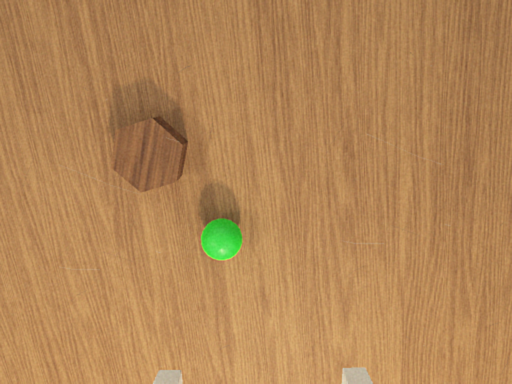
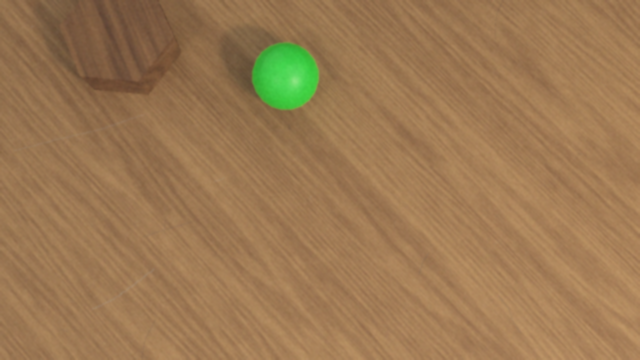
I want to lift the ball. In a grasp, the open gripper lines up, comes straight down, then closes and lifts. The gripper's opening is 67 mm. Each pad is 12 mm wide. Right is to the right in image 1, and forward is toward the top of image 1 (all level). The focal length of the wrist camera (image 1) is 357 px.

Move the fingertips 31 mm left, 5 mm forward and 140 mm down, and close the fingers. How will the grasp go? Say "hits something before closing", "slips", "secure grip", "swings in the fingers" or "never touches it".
secure grip

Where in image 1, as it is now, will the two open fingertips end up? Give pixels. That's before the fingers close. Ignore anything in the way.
[179, 239] and [263, 237]

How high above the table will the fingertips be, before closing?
15 mm
